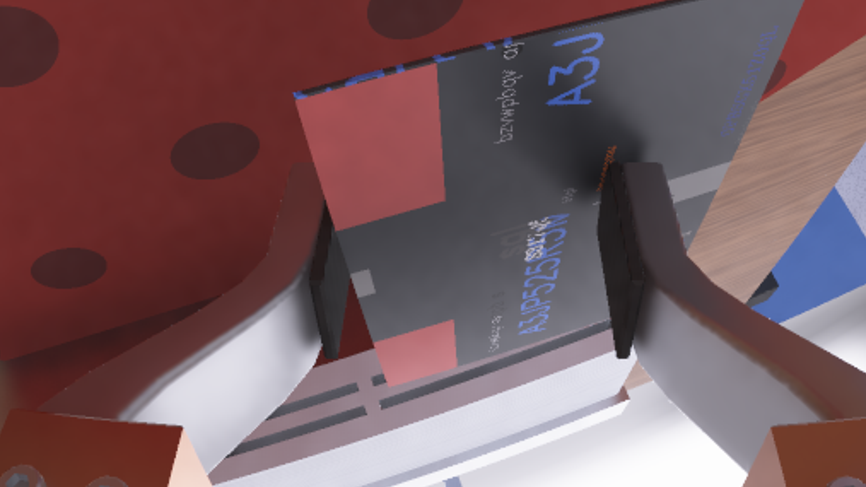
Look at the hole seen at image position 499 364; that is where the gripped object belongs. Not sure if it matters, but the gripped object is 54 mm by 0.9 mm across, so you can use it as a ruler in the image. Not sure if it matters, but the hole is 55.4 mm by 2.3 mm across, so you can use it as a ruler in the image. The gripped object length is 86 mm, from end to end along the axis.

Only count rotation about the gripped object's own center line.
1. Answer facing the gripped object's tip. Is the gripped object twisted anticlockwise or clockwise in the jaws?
clockwise
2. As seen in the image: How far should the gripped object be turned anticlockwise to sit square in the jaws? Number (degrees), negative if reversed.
-18
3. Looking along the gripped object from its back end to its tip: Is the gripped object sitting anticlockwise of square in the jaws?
yes
